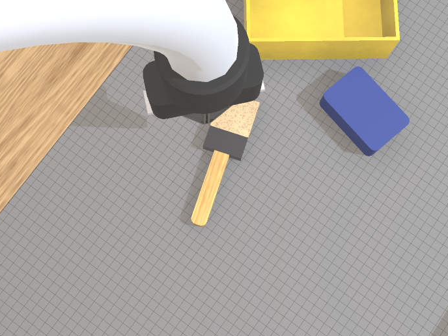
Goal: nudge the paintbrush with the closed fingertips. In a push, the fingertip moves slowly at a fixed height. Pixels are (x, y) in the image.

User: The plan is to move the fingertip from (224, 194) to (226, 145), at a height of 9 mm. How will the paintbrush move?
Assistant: It slides along with almost no turn.
